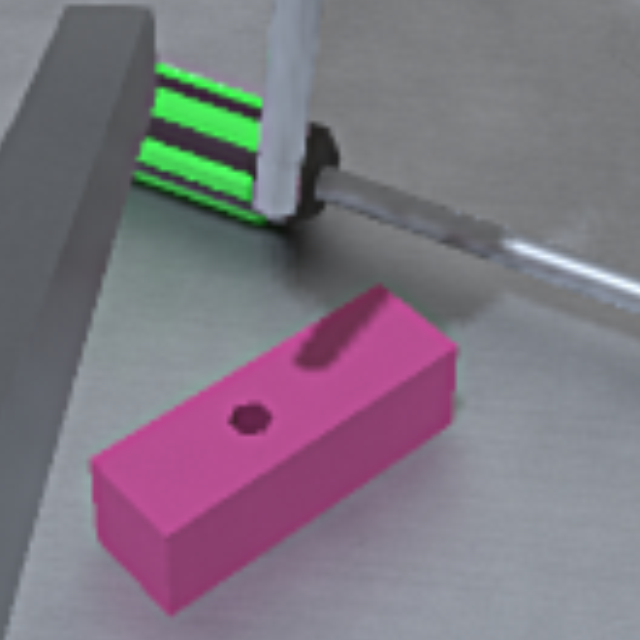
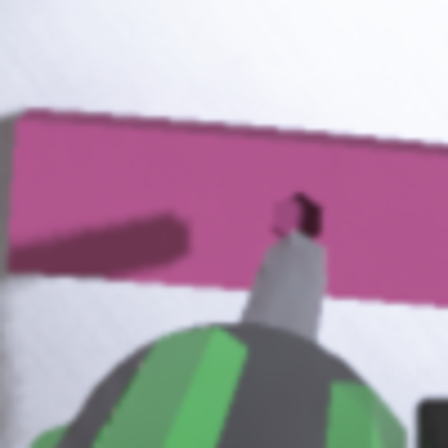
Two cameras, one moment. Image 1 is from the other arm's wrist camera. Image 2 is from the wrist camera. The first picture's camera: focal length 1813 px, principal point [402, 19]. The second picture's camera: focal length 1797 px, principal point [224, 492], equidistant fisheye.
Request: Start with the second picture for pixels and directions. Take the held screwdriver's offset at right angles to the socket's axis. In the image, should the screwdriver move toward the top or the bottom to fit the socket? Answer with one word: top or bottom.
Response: bottom
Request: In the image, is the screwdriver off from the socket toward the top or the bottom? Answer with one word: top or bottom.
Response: top
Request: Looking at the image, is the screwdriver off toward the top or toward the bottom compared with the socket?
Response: It's off toward the top of the image.
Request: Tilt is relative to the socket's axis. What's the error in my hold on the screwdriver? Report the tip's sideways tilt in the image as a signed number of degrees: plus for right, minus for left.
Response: 7°
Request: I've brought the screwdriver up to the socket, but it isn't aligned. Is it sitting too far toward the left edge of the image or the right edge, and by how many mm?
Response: The left edge, 3.4 mm
